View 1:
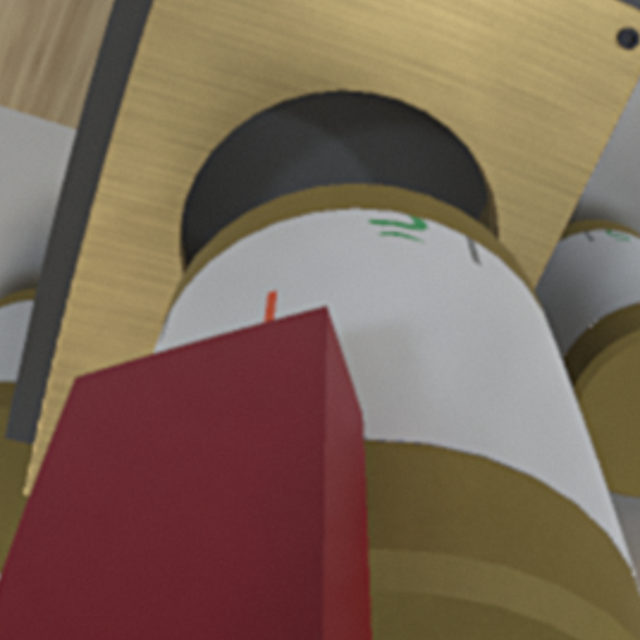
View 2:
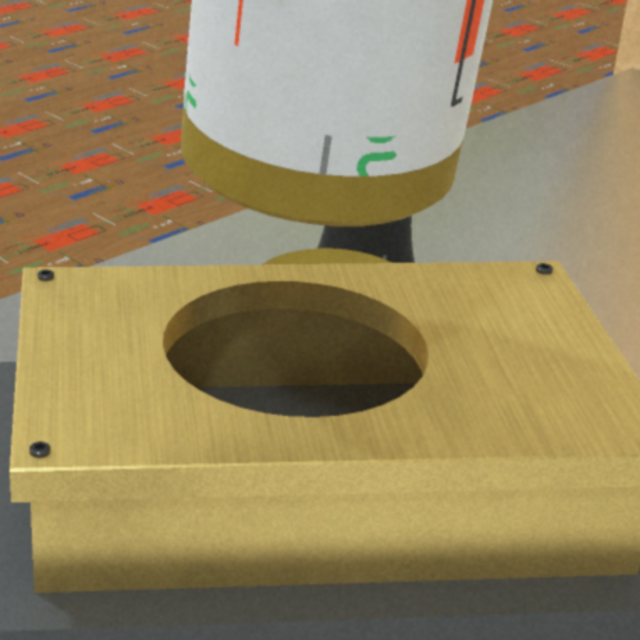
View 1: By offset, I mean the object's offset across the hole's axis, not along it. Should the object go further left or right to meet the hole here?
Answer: right
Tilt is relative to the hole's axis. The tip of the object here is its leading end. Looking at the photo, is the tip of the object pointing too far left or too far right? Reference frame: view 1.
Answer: It's pointing too far right.
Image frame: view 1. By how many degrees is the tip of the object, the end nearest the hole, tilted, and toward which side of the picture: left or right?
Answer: 5° to the right
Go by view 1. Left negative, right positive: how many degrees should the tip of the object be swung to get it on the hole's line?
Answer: -5°
